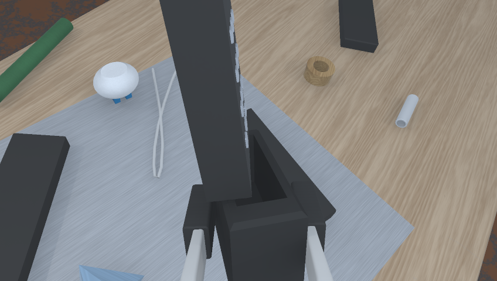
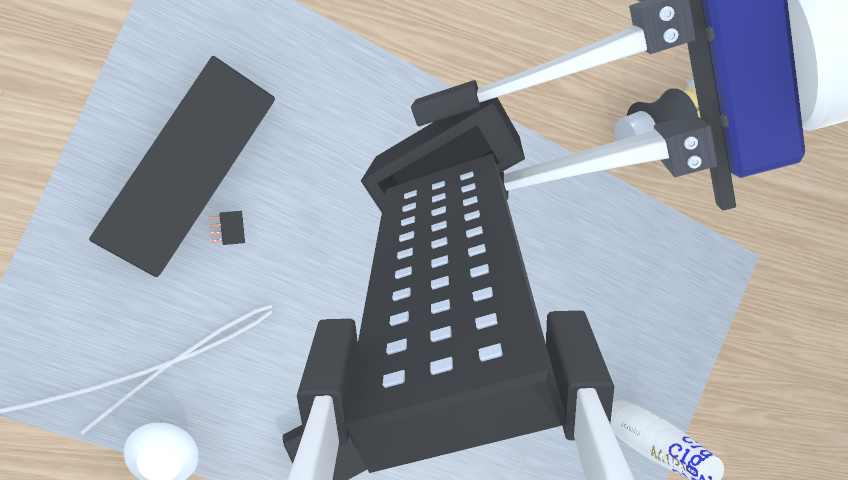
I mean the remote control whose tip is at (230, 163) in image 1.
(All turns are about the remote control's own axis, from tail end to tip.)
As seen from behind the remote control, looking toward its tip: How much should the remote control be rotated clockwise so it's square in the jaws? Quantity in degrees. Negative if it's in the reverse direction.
+16.7
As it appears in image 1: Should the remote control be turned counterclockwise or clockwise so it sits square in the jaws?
Clockwise
